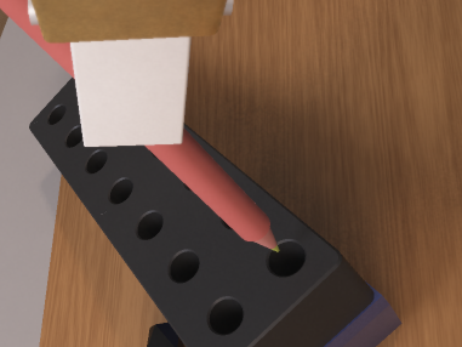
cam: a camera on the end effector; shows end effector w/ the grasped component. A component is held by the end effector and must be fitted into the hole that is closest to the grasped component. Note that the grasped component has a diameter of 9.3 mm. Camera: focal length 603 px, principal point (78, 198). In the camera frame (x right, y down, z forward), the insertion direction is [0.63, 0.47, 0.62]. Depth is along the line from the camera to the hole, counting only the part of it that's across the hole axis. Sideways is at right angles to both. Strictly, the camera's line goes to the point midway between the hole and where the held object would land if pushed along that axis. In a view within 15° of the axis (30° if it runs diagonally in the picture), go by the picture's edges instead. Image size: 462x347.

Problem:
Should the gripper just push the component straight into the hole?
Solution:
Yes. It's lined up and straight, so guide it straight in.
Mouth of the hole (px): (285, 257)
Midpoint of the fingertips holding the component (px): (131, 101)
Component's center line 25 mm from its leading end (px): (239, 211)
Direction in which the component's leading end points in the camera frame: [0.63, 0.48, 0.62]
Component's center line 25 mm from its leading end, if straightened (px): (238, 211)
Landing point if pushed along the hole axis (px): (285, 257)
